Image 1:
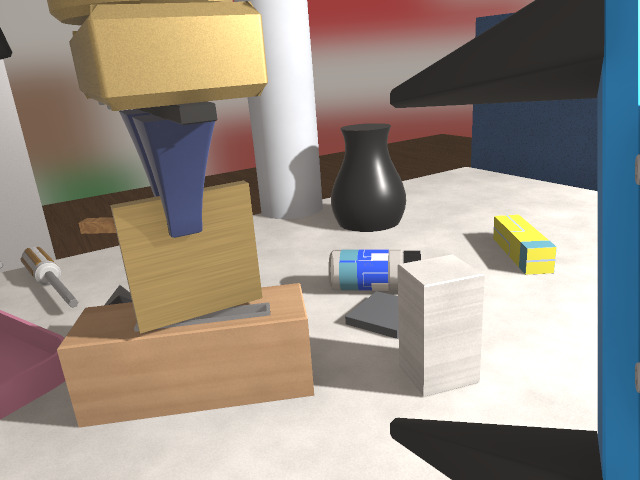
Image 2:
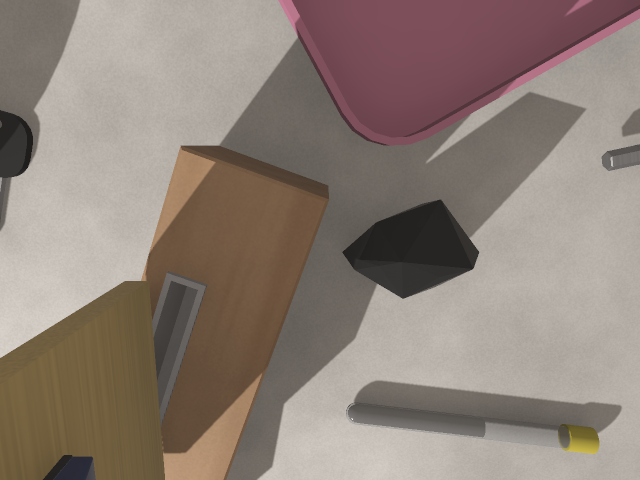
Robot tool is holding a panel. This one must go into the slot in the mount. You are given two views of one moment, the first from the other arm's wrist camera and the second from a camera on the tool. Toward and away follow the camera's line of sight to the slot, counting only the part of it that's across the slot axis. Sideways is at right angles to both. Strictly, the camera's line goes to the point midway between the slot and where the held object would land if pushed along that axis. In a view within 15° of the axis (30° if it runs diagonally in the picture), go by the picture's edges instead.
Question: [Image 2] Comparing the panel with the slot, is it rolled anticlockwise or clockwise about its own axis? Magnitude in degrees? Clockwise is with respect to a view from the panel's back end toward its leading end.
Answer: anticlockwise, 20°
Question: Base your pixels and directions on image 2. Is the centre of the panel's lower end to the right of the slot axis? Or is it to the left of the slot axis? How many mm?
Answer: left, 1.5 mm
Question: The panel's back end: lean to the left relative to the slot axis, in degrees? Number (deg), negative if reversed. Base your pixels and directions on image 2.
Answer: 1
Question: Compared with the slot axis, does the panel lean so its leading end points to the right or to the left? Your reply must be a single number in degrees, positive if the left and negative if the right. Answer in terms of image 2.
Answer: -1
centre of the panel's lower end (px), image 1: (202, 312)
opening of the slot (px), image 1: (203, 315)
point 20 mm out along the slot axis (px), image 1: (197, 278)
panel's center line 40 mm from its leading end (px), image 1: (189, 237)
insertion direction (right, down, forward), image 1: [0.07, 0.94, 0.34]
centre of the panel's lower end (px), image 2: (146, 384)
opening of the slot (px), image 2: (154, 382)
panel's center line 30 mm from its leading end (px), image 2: (91, 451)
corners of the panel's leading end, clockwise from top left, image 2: (125, 280), (149, 280), (165, 478), (143, 478)
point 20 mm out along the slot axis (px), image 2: (124, 422)
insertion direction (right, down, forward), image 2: [0.01, -0.20, 0.98]
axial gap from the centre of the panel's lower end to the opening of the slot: 2.3 mm
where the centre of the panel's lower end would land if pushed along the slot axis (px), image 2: (149, 380)
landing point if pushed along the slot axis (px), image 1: (203, 316)
